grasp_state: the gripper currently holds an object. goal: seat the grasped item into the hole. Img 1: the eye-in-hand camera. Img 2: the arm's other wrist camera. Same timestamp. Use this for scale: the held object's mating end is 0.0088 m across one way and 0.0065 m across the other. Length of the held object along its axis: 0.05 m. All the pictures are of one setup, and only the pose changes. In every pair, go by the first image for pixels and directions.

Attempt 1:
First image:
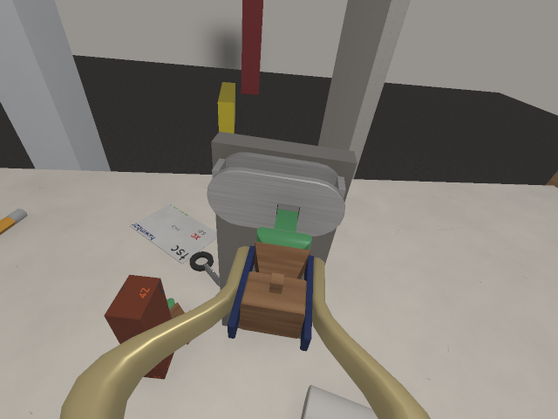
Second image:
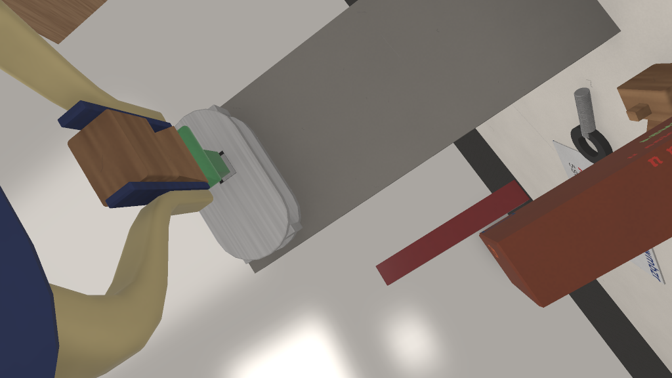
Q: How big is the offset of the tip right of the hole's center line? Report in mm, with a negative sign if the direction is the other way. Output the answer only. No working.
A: 0.0
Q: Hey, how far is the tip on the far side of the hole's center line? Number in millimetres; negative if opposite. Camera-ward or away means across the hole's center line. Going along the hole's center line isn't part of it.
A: 0.0
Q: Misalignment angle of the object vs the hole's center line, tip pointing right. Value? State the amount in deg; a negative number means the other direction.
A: 0
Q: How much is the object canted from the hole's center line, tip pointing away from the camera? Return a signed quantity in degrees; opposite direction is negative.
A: 0
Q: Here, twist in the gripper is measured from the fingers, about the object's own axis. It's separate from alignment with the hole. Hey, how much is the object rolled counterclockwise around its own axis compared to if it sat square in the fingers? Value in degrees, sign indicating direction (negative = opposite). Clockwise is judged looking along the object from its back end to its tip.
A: 0
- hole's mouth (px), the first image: (287, 212)

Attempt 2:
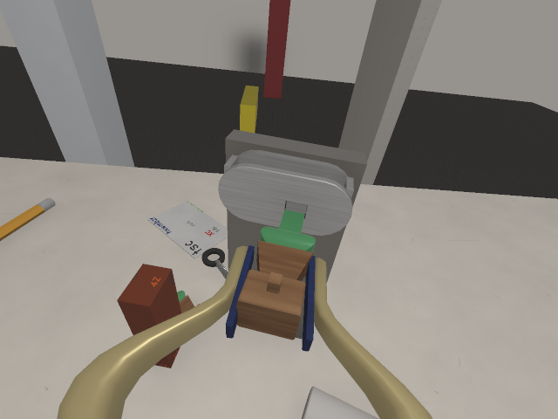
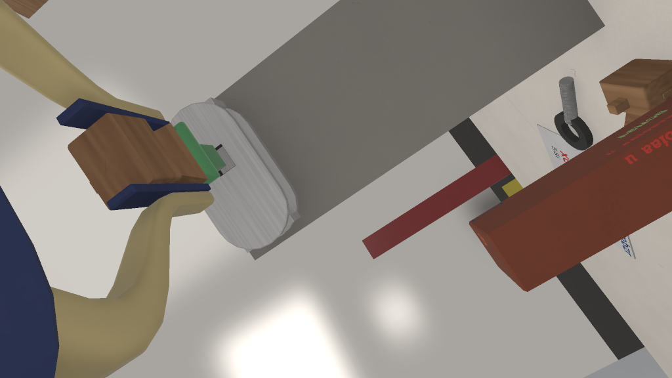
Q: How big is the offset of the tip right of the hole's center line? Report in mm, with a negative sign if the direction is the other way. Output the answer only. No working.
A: 0.1
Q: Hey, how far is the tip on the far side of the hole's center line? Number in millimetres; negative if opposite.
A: -0.2
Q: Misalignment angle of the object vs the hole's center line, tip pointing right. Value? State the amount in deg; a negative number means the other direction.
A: 0
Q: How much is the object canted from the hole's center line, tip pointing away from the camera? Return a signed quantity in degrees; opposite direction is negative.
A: 0
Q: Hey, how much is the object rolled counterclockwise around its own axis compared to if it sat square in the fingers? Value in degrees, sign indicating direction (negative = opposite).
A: 0
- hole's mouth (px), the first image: (295, 209)

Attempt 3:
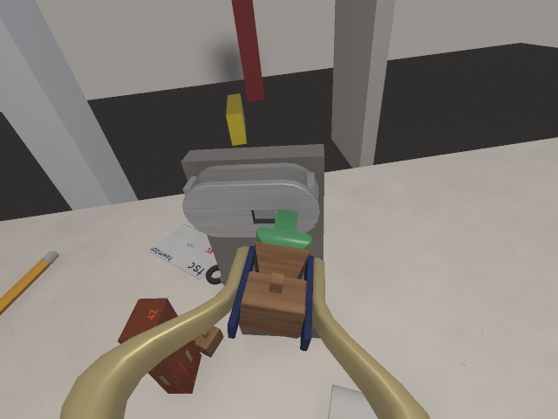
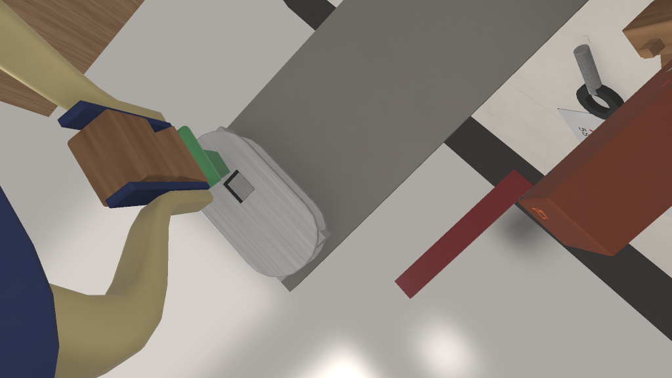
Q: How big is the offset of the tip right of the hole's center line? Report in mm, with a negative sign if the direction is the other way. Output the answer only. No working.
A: 10.2
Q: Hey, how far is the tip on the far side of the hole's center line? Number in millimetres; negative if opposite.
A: -3.2
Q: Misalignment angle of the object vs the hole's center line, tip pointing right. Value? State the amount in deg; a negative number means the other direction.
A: 2
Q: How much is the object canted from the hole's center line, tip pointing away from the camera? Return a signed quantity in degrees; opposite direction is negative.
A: 1
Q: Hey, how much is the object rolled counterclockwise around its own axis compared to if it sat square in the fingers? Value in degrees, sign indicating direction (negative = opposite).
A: 0
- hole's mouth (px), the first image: (263, 217)
